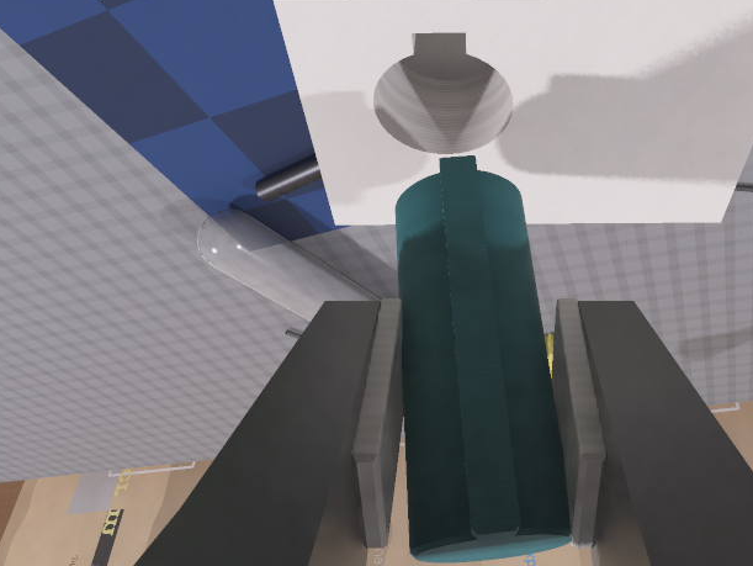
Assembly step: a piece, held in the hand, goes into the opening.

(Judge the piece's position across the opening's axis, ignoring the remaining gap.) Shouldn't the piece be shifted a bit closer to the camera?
Yes

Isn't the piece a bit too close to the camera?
No

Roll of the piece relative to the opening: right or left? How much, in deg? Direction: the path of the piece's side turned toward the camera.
right, 1°

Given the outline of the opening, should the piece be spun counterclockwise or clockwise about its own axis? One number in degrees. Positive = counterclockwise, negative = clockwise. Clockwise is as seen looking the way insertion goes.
1

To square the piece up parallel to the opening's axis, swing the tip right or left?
right

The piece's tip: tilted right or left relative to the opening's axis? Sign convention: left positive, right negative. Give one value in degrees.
6

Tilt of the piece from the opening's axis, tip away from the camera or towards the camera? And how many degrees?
towards, 6°

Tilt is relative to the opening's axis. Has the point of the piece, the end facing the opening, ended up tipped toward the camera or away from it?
Toward the camera
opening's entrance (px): (443, 106)
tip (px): (458, 204)
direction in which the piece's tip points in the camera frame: [-0.10, -0.83, 0.55]
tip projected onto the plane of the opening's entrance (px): (460, 136)
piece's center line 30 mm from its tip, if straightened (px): (452, 445)
